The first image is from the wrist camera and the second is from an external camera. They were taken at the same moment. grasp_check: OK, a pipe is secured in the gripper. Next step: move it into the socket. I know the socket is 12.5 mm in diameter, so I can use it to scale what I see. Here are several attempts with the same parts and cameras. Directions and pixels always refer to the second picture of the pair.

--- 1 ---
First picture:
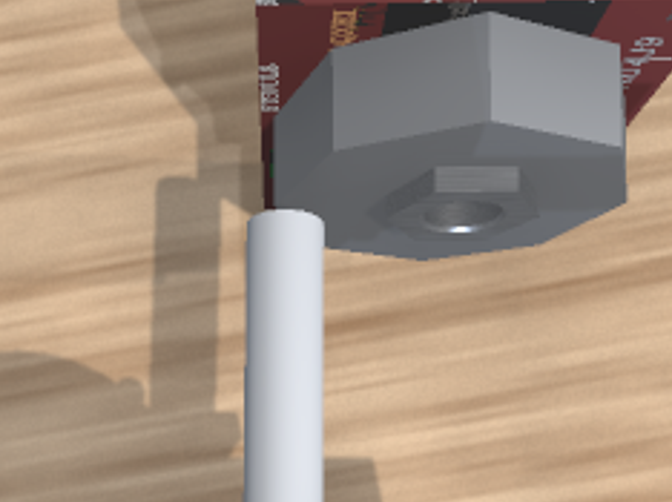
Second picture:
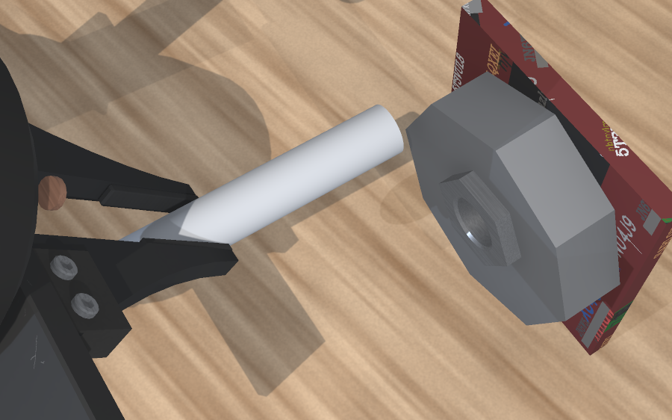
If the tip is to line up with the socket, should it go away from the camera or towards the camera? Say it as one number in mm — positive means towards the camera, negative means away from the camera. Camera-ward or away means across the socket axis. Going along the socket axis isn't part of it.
8

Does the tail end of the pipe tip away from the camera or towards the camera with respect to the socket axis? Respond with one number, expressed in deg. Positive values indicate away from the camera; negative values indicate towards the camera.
-2

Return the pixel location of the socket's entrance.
(472, 223)

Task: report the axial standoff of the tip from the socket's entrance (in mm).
2

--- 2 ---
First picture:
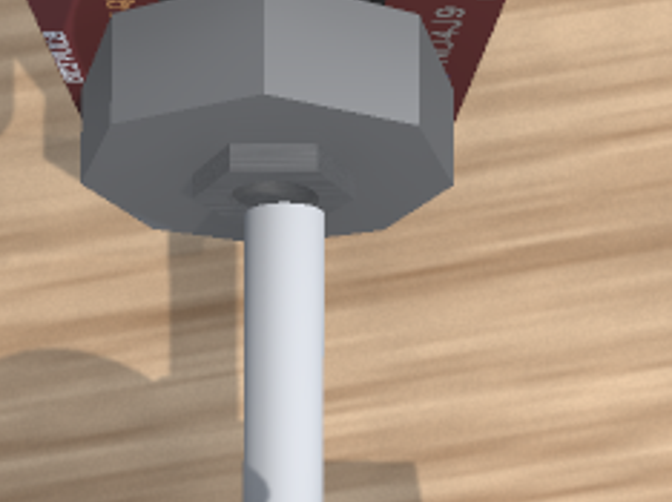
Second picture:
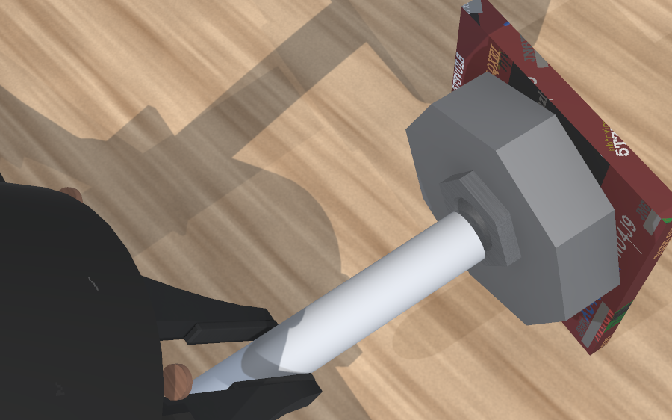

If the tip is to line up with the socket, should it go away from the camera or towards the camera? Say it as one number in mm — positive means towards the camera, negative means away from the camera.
-1

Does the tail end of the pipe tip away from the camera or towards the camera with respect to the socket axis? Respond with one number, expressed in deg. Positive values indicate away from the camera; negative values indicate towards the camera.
2

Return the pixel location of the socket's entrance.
(472, 223)

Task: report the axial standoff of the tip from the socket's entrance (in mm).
3

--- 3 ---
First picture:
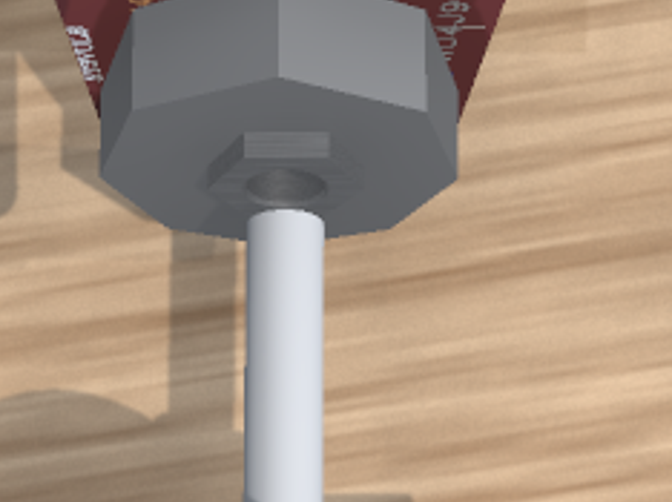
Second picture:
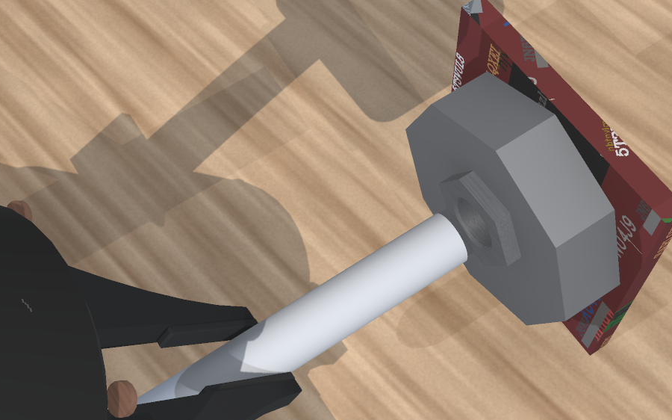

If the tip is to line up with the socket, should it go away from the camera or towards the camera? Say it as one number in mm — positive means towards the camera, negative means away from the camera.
0

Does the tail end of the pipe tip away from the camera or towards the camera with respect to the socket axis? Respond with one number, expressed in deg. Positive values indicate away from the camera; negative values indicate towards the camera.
0

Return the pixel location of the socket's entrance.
(472, 223)

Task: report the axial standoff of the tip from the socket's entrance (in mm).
6

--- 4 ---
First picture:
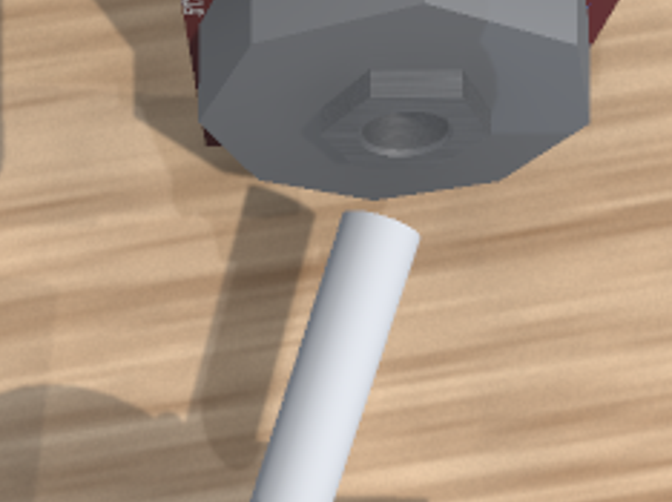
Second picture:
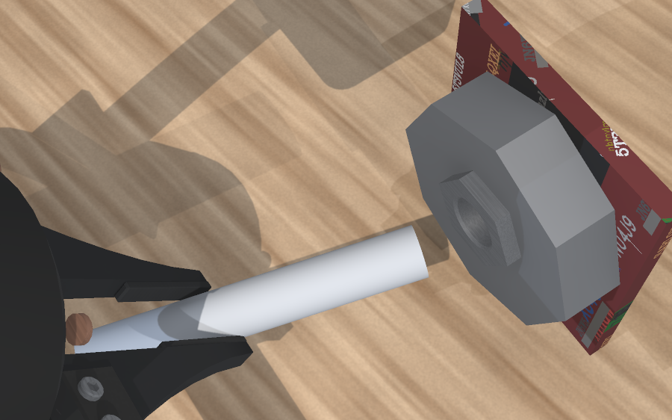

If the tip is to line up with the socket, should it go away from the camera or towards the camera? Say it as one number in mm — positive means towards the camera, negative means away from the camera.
6

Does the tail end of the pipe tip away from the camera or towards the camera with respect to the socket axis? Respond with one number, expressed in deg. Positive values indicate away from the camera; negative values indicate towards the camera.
13

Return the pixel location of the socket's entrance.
(472, 223)

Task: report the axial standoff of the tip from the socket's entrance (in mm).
12
